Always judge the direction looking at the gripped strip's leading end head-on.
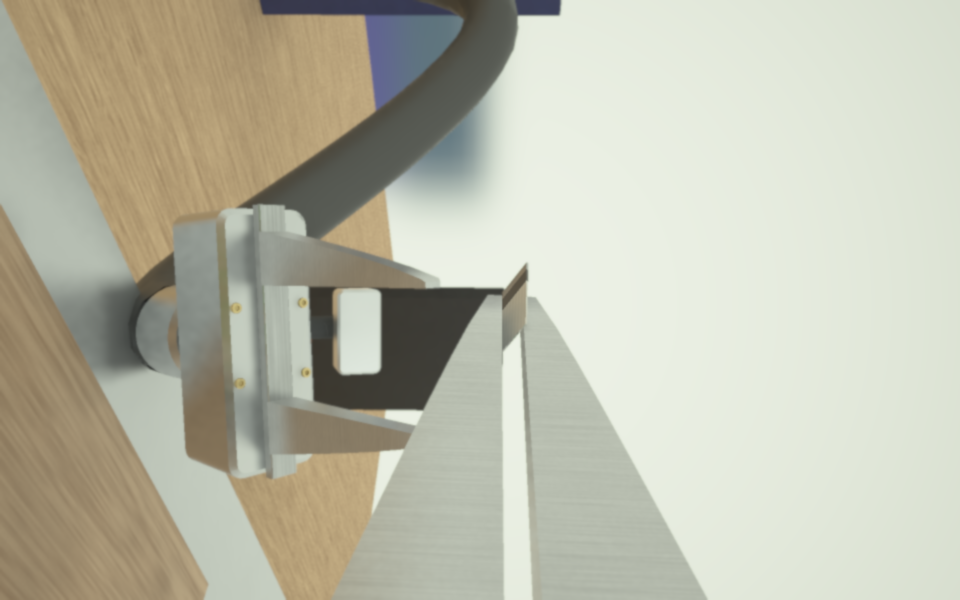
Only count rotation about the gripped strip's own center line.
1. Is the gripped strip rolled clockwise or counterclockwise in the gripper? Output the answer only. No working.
Counterclockwise
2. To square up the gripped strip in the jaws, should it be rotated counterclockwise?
No
